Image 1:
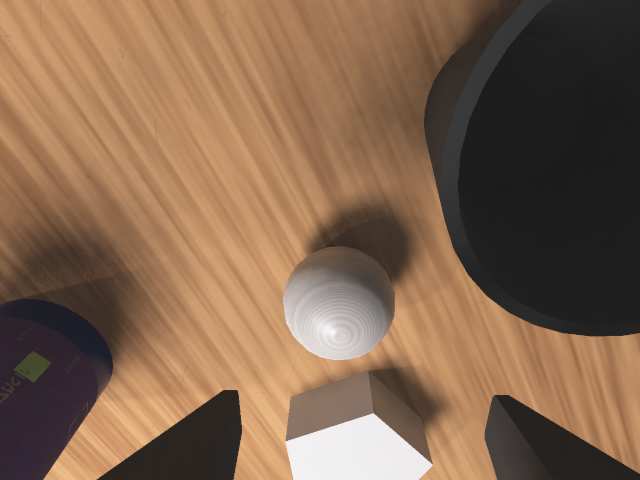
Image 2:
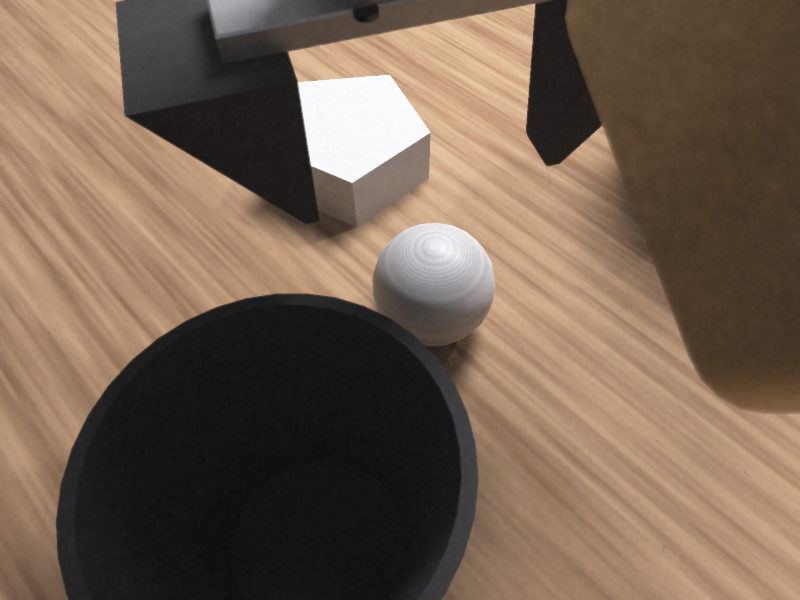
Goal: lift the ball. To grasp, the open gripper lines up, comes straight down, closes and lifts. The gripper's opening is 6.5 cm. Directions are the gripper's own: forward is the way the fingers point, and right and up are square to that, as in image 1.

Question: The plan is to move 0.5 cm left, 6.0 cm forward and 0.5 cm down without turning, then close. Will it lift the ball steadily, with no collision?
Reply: Yes

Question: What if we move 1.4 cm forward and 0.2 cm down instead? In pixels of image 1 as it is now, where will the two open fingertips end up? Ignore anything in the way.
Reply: (249, 380) and (470, 383)

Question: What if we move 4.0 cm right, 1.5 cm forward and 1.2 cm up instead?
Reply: (389, 339) and (622, 343)

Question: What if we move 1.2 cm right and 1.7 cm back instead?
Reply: (276, 468) and (566, 474)

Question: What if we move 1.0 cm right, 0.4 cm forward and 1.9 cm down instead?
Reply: (283, 448) and (507, 452)

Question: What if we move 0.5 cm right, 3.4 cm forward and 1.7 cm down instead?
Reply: (275, 371) and (459, 375)

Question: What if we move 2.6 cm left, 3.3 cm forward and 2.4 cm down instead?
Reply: (191, 386) and (371, 390)

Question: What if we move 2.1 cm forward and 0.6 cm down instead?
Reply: (254, 371) and (461, 375)
